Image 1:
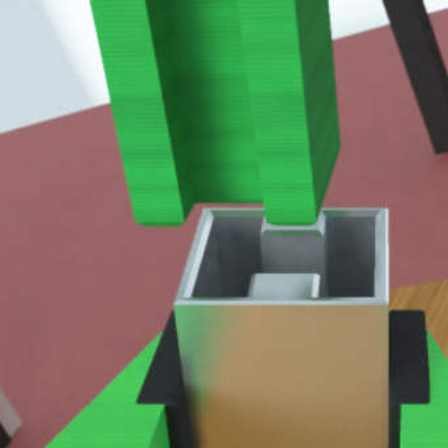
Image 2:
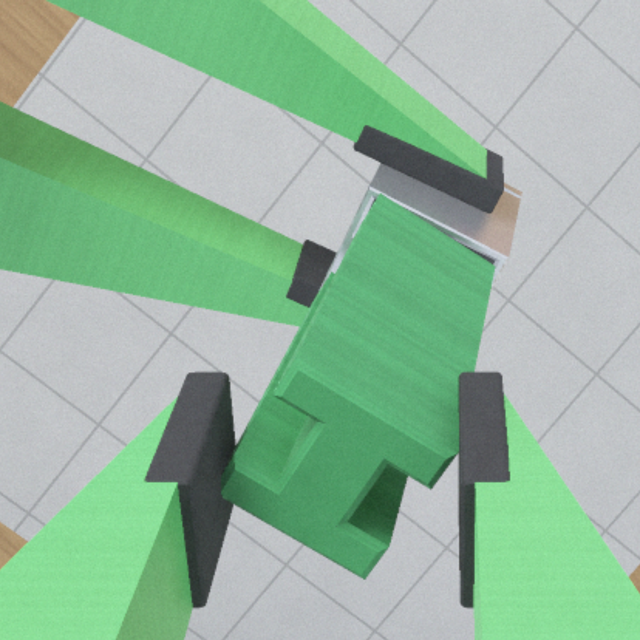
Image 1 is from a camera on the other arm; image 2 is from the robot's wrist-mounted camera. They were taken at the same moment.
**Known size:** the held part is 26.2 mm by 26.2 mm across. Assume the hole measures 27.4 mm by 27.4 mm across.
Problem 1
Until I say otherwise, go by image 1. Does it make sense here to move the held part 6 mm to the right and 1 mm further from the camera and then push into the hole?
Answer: Not yet. Tilt the held part's rear end 3° to the right, pivoting on its tip. Turn it 6° anticlockwise, as seen from its rear end. Then make that move, and slide it straight in.
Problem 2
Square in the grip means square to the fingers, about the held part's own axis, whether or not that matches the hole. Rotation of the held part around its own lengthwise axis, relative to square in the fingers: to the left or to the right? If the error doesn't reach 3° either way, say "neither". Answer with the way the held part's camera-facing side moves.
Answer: Left
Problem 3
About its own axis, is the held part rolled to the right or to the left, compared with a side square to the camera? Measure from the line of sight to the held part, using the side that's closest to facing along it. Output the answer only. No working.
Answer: Left
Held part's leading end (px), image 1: x=244, y=189
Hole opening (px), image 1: x=288, y=250
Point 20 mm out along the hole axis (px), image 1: x=281, y=130
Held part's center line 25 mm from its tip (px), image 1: x=221, y=23
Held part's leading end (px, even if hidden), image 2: x=404, y=281
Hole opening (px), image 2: x=406, y=286
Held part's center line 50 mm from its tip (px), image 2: x=363, y=388
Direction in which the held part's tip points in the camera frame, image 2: [0.11, -0.47, 0.88]
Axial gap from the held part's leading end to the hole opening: 11 mm
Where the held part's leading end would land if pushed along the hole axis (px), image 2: x=412, y=259
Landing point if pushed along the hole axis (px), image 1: x=250, y=255
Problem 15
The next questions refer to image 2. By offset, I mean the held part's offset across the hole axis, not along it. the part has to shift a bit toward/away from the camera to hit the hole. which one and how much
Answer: away, 6 mm
